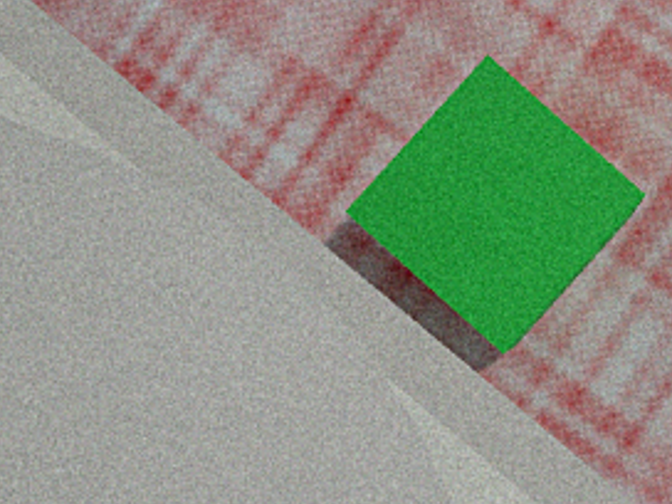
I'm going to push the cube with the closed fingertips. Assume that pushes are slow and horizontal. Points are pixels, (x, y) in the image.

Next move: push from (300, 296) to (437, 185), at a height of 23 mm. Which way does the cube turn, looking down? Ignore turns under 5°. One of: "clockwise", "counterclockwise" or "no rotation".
clockwise
